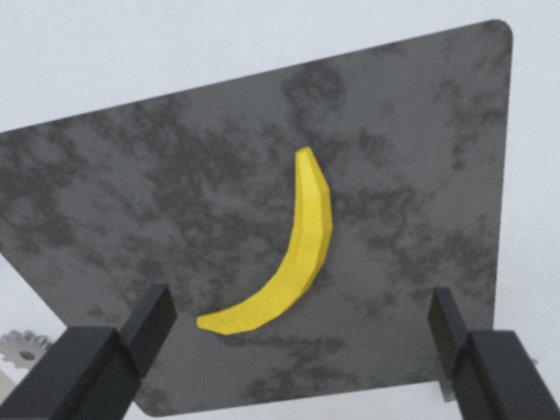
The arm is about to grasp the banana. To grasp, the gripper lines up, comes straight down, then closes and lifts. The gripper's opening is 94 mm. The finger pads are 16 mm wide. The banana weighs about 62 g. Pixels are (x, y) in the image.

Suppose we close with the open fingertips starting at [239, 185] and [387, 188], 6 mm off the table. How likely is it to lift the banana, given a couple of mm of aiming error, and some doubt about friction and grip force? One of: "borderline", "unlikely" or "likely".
likely
